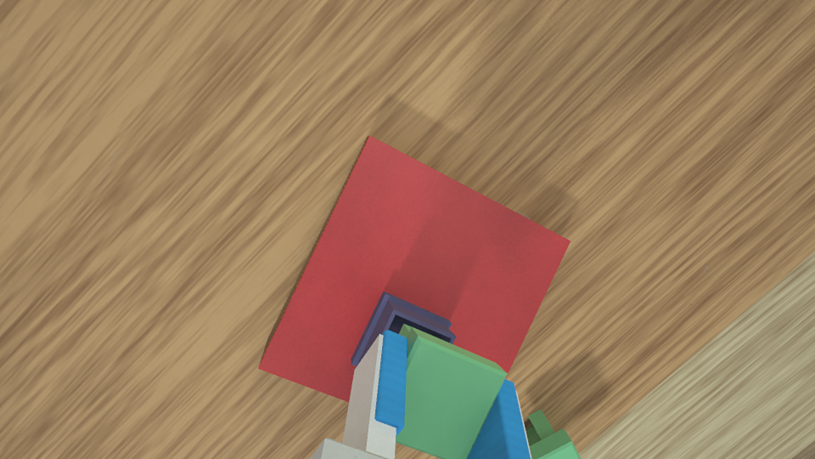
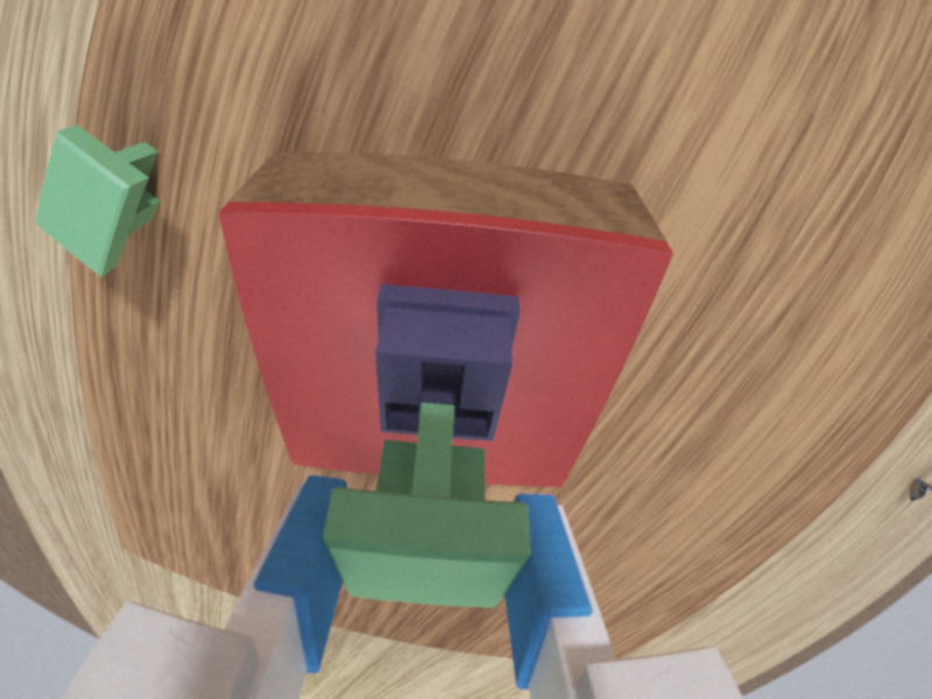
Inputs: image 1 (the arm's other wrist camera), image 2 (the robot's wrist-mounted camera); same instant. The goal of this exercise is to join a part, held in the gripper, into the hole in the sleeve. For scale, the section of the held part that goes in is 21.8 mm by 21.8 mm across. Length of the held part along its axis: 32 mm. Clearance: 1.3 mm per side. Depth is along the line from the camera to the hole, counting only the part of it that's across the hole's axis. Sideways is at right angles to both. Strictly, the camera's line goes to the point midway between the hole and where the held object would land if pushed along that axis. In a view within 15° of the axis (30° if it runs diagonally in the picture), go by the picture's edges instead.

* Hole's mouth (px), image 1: [410, 355]
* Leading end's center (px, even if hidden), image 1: [416, 361]
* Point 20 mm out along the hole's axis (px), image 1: [422, 377]
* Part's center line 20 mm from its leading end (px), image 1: [431, 385]
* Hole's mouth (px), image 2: [440, 401]
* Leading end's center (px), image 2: [435, 433]
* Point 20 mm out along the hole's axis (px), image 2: [433, 482]
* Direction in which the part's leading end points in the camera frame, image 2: [0.03, -0.70, 0.71]
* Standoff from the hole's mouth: 7.9 mm
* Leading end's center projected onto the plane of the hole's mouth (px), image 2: [437, 404]
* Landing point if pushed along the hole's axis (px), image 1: [412, 353]

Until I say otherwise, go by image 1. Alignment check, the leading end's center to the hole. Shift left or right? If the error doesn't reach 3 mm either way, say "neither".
neither

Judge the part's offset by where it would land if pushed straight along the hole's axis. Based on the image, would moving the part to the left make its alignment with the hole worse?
No

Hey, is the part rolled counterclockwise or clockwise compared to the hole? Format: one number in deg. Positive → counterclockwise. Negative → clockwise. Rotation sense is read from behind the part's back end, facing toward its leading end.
0
